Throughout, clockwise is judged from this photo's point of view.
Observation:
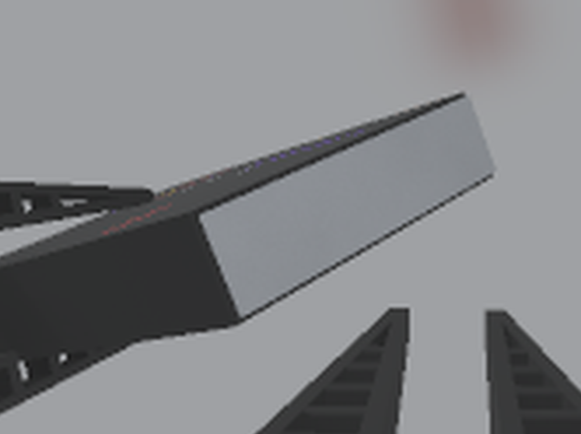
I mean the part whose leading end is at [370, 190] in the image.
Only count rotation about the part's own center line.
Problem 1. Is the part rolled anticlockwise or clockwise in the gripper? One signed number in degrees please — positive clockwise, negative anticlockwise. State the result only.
-11
